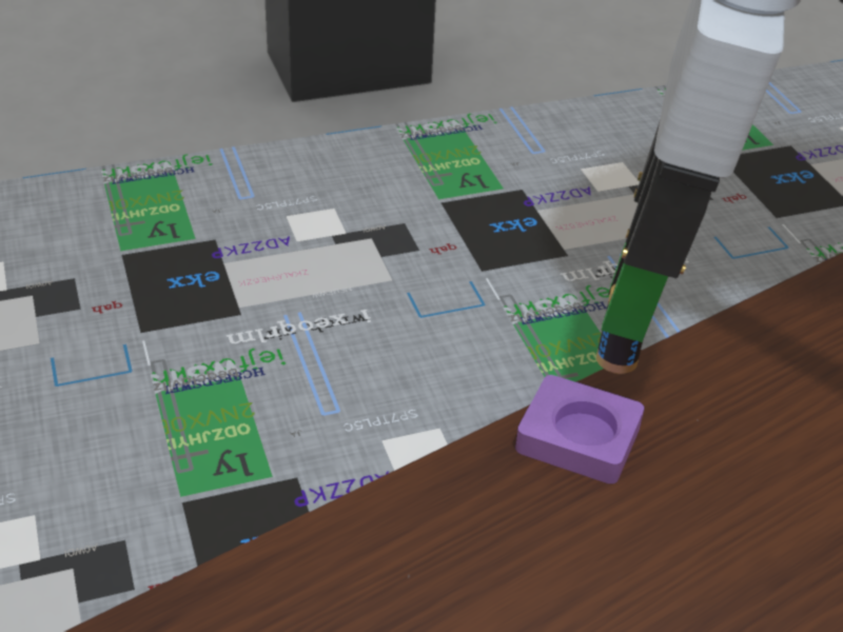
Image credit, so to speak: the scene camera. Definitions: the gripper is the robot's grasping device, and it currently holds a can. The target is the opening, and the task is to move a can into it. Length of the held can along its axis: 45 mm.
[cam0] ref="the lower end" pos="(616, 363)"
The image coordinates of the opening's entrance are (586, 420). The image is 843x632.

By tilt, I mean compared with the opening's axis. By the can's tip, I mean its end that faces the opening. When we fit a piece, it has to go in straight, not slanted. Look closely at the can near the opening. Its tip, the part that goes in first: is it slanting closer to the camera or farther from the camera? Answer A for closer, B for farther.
A
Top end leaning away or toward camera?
away
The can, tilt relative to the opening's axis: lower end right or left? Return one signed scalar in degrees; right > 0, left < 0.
-1.7
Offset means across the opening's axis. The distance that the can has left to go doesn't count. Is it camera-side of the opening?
No.
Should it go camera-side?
Yes.
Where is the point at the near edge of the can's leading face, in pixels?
(614, 373)
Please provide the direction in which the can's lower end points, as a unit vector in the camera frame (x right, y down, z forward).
[-0.08, 0.80, 0.59]
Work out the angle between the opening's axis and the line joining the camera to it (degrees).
45.8°
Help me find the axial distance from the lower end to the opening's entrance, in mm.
6.9 mm
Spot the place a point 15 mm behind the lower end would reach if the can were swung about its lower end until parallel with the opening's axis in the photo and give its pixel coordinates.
(620, 341)
